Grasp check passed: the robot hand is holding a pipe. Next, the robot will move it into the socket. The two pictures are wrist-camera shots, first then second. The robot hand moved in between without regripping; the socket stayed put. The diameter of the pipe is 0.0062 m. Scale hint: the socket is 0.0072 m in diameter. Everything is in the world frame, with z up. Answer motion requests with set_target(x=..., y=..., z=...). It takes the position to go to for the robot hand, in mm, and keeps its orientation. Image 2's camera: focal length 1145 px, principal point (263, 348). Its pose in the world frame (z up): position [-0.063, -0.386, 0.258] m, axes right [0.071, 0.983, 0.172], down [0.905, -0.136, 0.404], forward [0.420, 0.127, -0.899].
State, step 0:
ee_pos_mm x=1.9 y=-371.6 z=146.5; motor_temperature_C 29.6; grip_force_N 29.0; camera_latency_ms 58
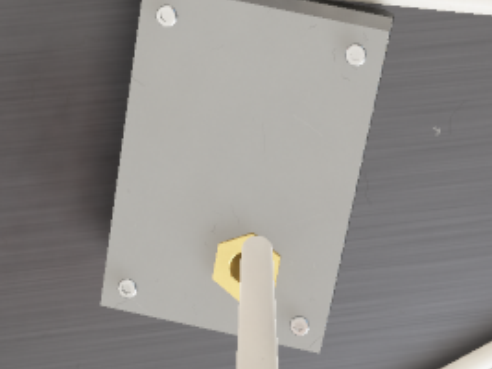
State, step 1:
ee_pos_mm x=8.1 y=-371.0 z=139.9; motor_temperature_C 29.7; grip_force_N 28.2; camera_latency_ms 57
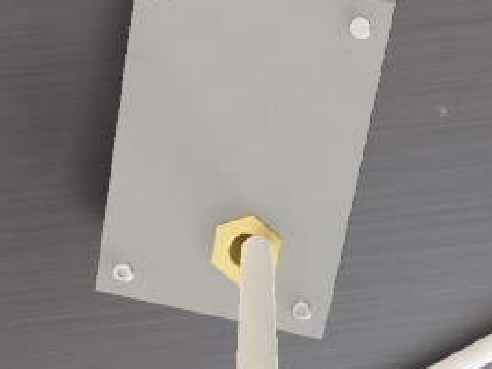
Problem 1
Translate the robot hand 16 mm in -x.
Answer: set_target(x=-7.9, y=-371.0, z=139.9)
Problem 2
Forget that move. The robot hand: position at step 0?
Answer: x=1.9 y=-371.6 z=146.5
